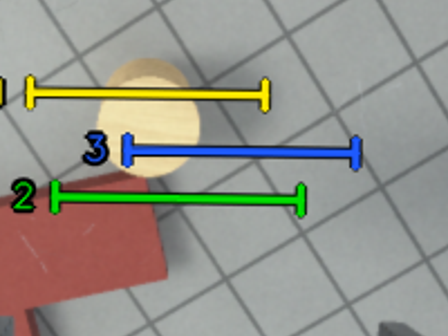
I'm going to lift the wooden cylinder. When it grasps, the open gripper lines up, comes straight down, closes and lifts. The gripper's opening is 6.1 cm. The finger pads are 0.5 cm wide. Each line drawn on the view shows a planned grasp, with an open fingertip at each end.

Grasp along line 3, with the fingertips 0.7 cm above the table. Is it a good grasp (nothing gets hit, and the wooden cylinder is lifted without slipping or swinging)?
No.
